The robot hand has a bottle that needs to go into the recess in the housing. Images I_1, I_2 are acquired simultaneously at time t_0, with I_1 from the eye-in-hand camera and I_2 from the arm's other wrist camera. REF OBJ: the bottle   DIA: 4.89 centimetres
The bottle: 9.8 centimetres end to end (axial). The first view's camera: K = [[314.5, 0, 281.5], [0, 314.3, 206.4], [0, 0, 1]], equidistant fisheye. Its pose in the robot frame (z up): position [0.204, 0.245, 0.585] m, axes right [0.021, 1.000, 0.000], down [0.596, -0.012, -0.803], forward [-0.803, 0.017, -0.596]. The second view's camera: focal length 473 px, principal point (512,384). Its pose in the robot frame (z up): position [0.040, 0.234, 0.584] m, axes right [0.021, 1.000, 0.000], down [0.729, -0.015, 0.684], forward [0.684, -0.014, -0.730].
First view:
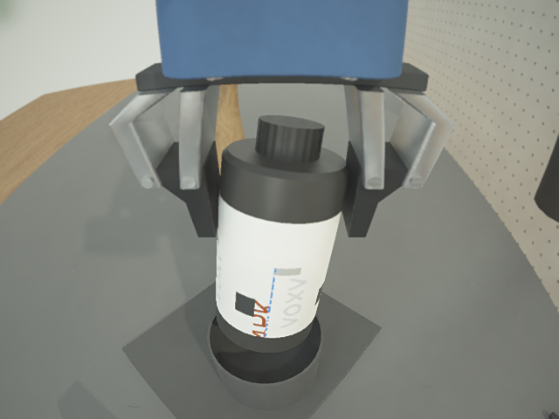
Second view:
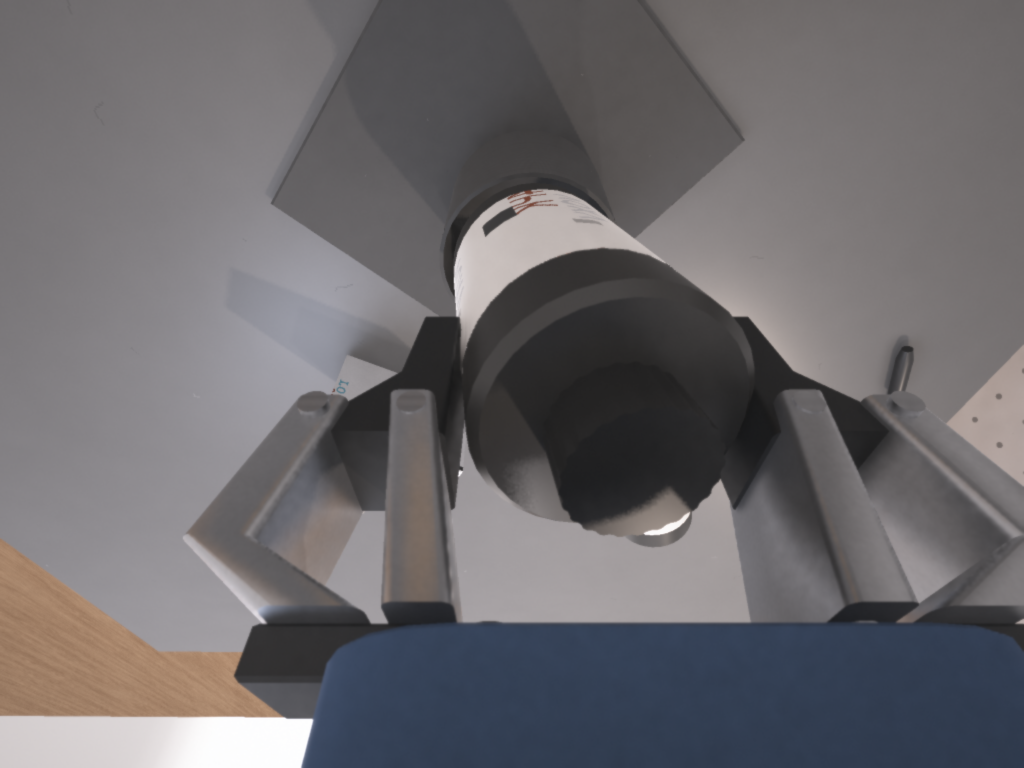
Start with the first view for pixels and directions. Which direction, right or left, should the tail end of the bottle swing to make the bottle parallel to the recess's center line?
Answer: left
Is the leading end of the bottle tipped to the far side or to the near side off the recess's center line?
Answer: near side
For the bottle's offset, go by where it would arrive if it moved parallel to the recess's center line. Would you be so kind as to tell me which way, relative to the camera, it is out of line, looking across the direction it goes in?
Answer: Away from the camera
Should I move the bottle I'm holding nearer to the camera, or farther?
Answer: I should move it nearer.
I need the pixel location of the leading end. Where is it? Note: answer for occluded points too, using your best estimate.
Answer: (264,318)
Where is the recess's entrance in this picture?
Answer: (265,332)
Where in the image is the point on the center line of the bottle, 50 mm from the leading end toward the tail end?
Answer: (275,234)
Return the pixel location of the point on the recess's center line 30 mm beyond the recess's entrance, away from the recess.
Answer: (262,298)
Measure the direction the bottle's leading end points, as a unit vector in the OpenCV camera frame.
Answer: [-0.13, 0.90, 0.42]
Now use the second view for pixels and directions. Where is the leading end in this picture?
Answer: (530,264)
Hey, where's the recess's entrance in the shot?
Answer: (530,266)
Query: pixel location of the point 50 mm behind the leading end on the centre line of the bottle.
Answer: (566,332)
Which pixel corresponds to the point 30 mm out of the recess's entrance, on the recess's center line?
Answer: (533,318)
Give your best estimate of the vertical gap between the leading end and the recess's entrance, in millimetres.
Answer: 7.1 mm
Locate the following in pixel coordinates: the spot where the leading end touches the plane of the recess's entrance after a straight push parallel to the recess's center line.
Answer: (530,253)
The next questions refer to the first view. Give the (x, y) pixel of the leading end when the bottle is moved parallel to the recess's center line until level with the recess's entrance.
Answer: (264,325)
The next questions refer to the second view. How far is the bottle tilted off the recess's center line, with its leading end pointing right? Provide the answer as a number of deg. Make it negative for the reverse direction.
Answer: -8
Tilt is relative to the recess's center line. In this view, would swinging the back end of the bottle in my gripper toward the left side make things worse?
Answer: No
